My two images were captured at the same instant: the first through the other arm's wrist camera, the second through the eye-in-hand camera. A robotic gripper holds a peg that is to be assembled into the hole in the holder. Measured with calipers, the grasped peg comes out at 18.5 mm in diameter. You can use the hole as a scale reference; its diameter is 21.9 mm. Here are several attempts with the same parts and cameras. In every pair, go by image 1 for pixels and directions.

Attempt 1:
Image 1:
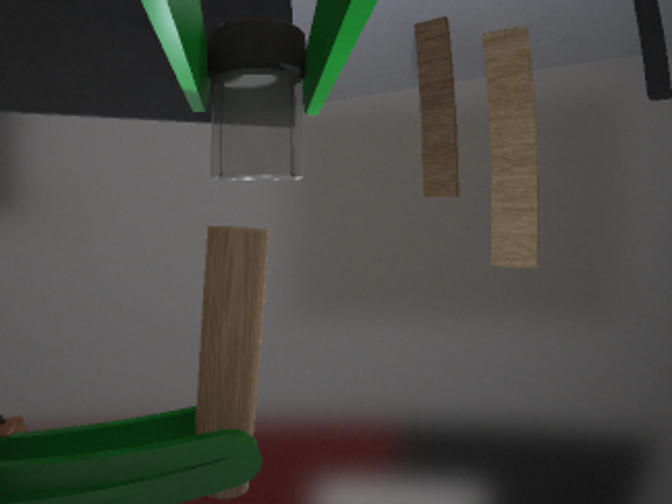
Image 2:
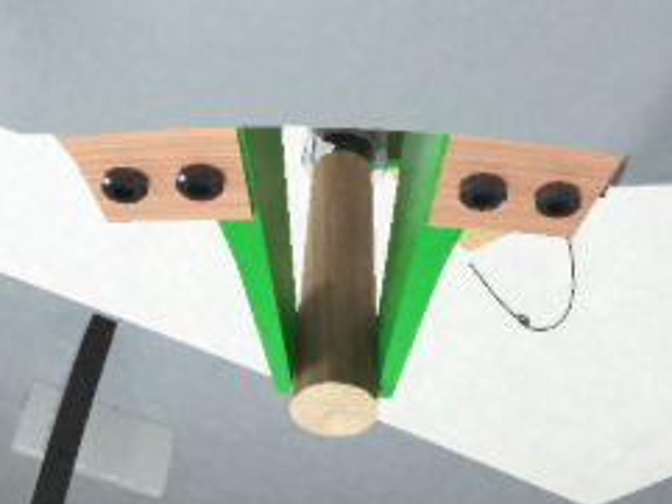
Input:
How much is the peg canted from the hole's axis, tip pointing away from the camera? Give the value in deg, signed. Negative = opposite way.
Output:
1
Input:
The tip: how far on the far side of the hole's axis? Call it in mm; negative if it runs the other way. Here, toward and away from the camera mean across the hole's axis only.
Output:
0.0
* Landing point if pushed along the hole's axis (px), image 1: [238, 178]

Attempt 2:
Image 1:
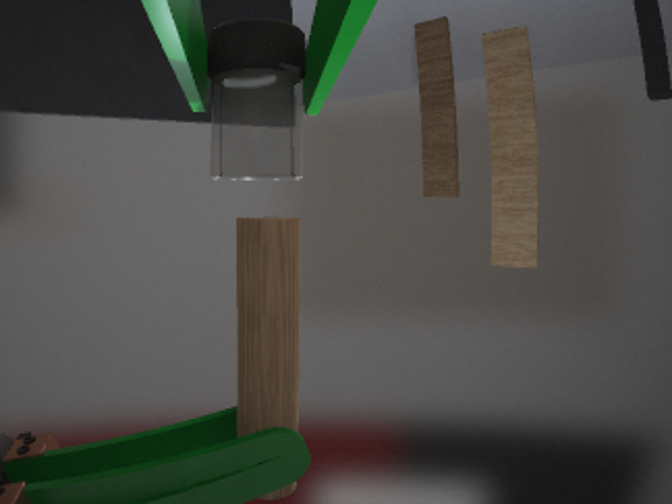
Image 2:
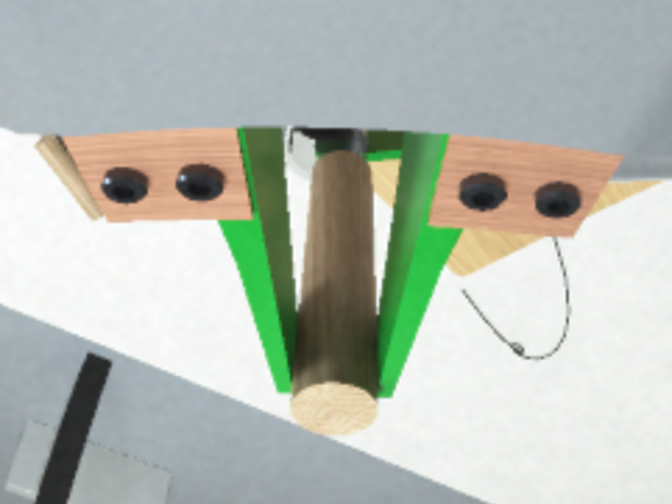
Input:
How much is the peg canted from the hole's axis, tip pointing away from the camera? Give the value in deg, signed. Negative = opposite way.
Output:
0
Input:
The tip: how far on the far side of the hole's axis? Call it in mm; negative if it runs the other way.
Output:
-5.7
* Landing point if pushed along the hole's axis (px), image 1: [268, 177]

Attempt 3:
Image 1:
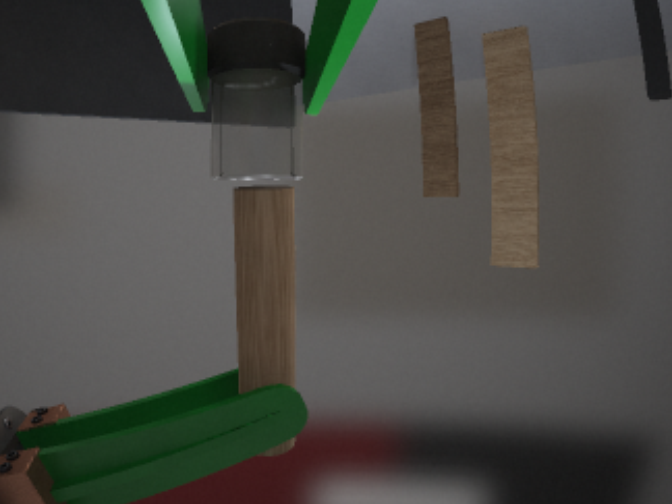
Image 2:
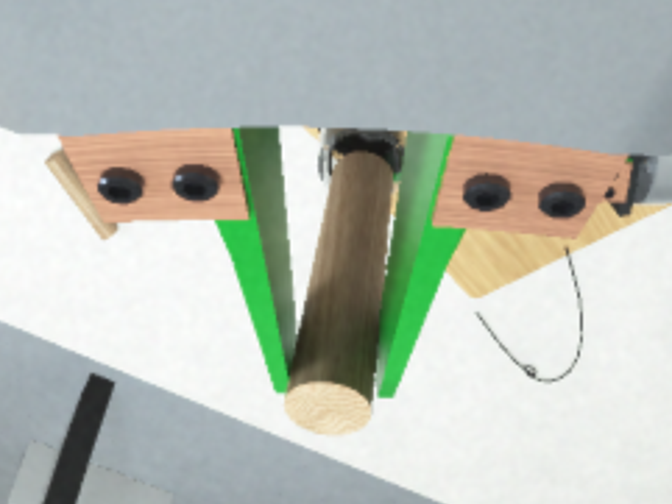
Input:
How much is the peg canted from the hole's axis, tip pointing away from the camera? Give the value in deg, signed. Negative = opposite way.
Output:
-5
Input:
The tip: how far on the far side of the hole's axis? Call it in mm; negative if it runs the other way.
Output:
0.4
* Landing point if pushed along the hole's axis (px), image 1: [263, 178]
